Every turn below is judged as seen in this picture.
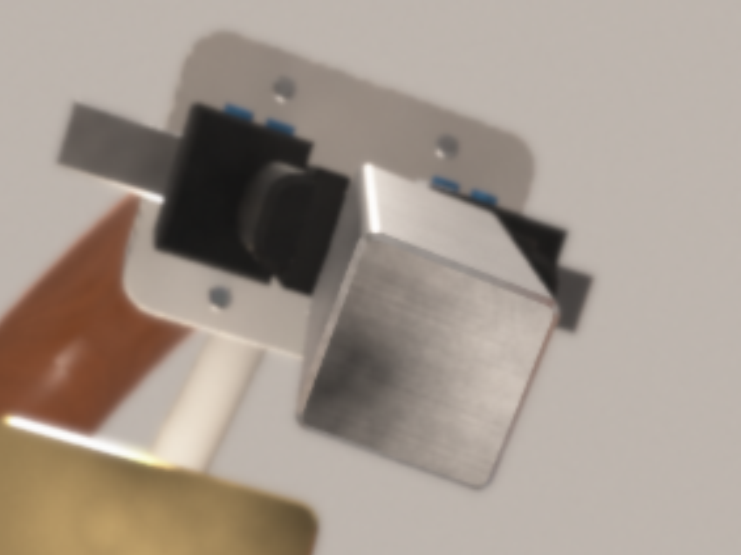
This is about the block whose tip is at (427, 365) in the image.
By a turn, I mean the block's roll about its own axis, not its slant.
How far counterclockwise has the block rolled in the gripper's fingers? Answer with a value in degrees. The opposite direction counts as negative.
-2

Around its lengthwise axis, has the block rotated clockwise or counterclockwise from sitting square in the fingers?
Clockwise
